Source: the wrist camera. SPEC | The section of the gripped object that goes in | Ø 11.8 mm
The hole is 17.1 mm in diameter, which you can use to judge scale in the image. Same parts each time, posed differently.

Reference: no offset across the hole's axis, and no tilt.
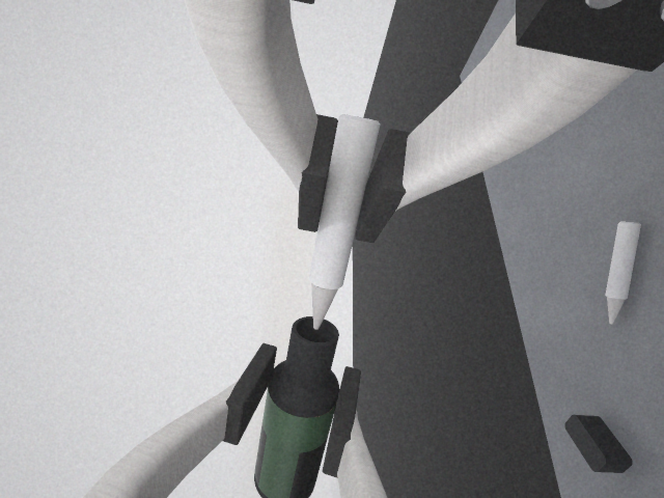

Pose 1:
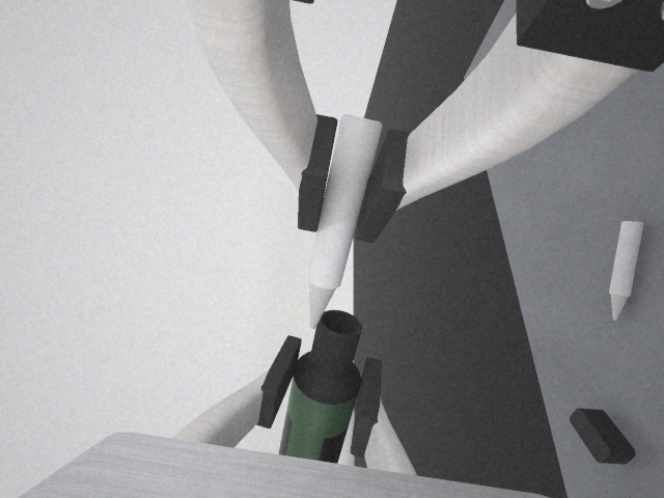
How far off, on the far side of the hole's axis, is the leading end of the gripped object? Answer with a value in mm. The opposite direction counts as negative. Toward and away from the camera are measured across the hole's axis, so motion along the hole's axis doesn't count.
-11
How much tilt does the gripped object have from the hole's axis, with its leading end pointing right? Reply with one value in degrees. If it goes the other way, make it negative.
-2
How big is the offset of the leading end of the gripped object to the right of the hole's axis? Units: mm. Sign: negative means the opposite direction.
-11
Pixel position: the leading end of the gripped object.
(312, 327)
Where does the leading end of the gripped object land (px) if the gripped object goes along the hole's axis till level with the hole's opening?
(311, 329)

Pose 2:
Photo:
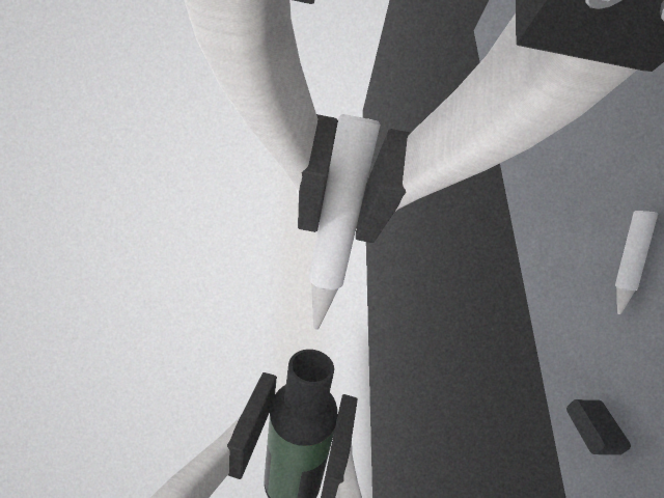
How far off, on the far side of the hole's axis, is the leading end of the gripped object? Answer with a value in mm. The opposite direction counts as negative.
4
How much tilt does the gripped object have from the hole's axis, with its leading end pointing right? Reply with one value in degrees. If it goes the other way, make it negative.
-2
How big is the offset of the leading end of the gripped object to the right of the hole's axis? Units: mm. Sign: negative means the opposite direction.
-1
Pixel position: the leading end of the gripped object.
(316, 327)
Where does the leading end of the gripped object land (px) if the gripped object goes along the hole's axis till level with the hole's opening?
(311, 357)

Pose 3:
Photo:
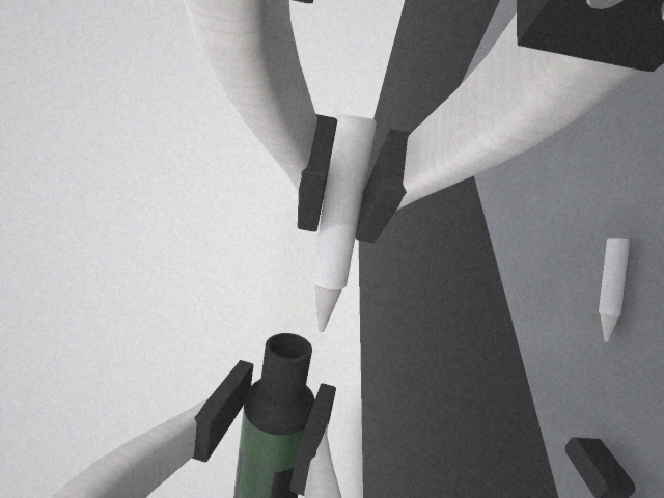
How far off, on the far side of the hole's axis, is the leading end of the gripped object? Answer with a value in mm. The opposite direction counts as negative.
0
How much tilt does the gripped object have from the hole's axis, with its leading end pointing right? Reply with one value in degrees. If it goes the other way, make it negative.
1
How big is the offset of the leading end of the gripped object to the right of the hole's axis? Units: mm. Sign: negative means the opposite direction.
12
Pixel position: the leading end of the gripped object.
(321, 330)
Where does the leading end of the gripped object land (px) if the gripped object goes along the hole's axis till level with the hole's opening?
(317, 351)

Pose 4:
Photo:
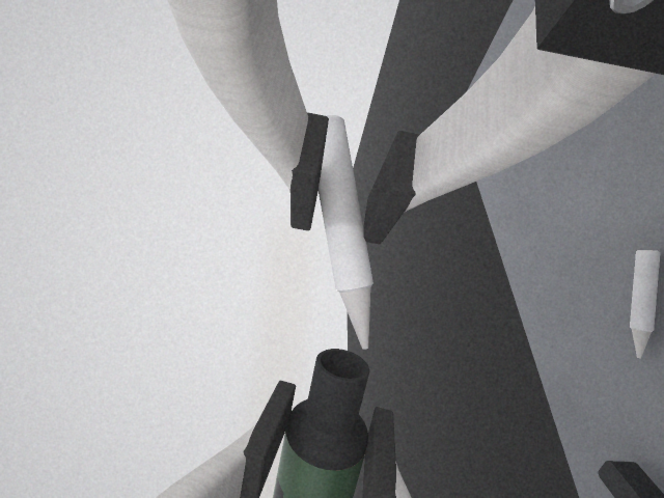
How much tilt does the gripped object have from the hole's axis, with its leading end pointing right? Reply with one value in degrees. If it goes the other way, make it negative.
23
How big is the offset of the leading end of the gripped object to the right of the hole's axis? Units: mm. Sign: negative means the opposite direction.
7
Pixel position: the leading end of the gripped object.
(365, 348)
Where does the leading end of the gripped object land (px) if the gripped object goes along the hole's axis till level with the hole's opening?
(360, 366)
